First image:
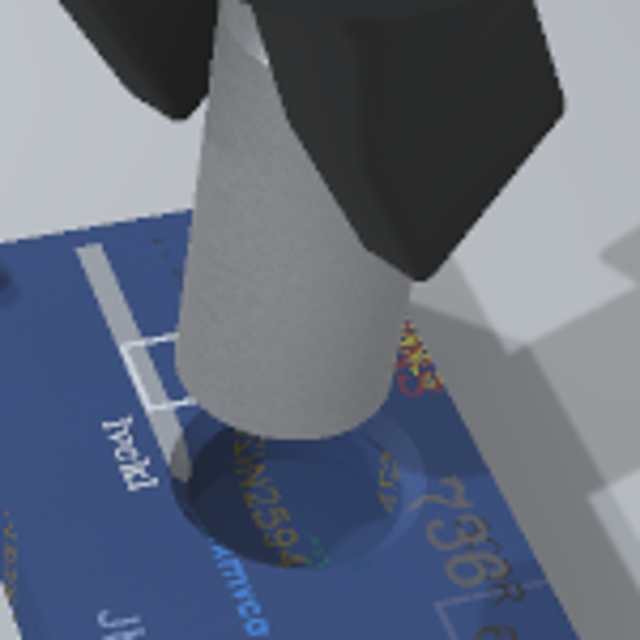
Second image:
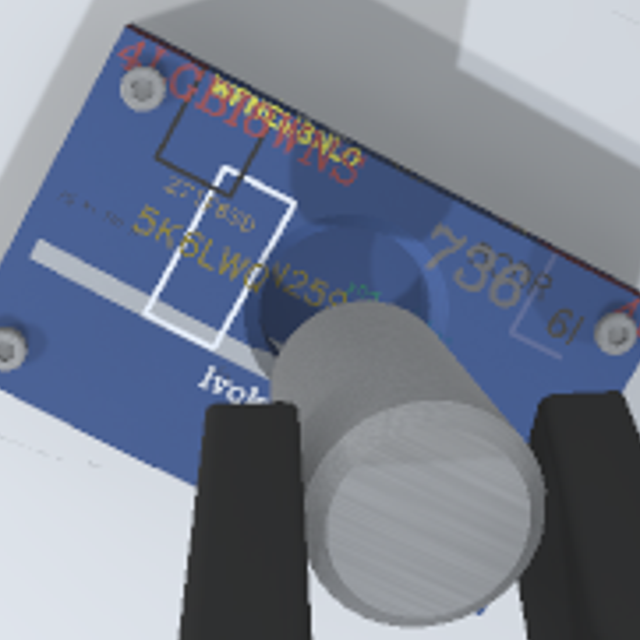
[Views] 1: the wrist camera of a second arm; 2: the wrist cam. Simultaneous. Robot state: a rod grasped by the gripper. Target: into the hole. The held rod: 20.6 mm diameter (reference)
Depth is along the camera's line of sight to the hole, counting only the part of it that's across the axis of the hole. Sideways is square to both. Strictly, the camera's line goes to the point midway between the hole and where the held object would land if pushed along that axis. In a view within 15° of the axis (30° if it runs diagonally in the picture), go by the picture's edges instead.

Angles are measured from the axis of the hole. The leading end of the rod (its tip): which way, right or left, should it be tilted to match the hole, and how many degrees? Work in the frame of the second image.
Right, 2°

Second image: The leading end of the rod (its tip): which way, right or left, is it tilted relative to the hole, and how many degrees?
Left, 2°

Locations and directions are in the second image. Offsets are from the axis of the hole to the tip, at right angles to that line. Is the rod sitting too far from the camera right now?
Yes

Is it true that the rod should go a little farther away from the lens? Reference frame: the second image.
No

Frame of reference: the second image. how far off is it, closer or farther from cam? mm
farther, 4 mm

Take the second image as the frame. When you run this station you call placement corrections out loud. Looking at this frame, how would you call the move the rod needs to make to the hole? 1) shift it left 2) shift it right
2

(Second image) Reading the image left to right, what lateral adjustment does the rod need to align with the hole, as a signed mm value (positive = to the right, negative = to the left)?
+2 mm

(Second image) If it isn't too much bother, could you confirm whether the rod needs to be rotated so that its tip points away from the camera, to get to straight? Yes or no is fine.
No

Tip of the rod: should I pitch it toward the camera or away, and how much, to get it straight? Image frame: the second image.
Toward, 2°
